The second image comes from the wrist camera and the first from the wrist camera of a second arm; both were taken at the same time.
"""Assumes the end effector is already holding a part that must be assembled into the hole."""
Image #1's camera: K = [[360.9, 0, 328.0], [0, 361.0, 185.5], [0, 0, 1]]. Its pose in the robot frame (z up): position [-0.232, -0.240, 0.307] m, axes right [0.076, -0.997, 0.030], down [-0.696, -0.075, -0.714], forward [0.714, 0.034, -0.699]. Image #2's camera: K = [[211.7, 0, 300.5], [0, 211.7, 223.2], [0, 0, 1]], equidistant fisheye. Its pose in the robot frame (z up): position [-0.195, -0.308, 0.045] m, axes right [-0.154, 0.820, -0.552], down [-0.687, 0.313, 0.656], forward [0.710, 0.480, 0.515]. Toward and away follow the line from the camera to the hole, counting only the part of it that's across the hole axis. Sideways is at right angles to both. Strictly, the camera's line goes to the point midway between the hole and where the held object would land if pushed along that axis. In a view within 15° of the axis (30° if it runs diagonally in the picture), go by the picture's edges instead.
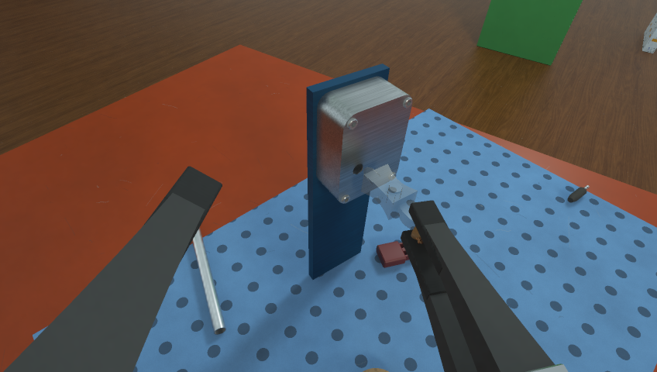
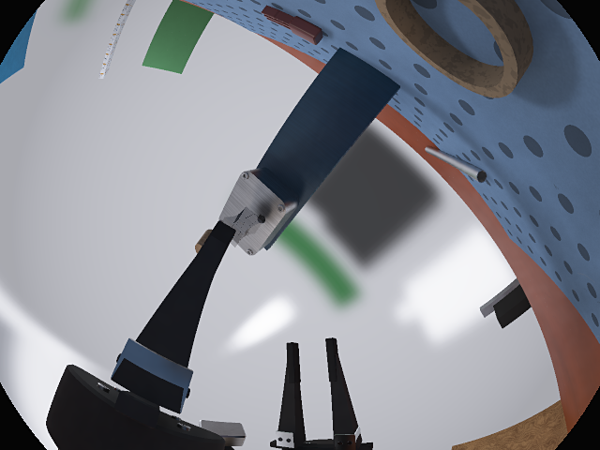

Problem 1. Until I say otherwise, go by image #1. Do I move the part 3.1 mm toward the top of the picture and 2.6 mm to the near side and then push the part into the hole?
No. That move goes the wrong way. Move the part 3.1 mm toward the bottom of the picture and 2.6 mm to the near side. Then slide it straight in.
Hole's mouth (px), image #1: [358, 169]
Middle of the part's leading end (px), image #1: [365, 169]
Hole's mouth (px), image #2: [261, 219]
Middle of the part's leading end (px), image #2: [256, 216]
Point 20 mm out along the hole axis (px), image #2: [247, 227]
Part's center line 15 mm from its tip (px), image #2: [246, 222]
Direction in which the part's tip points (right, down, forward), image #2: [0.37, -0.34, 0.86]
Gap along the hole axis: 2.8 mm
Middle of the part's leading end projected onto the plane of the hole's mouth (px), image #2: [258, 215]
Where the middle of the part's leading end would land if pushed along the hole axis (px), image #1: [363, 167]
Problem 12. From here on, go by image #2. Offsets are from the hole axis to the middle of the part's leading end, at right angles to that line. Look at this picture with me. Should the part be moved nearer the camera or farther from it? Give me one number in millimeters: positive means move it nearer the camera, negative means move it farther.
+1.3 mm
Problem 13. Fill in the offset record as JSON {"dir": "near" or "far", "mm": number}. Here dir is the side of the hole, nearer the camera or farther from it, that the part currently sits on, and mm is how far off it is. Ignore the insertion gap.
{"dir": "far", "mm": 1.3}
